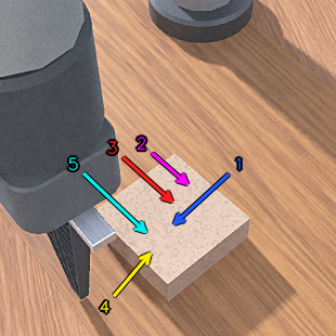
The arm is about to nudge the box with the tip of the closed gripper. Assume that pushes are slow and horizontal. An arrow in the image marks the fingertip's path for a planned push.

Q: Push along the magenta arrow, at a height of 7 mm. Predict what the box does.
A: It slides, and turns clockwise by about 20° (seen from above).
